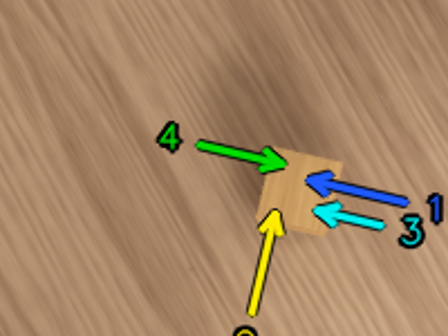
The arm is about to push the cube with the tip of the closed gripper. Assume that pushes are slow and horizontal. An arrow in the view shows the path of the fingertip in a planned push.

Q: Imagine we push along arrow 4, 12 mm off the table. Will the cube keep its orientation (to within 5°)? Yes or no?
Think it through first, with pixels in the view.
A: The push goes from [199, 144] to [281, 164].
In the view, it goes mostly right.
The center of mass is at [298, 193].
The push's line passes above the center of mass.
Pushing right, above the center of mass, turns it clockwise.
Answer: No
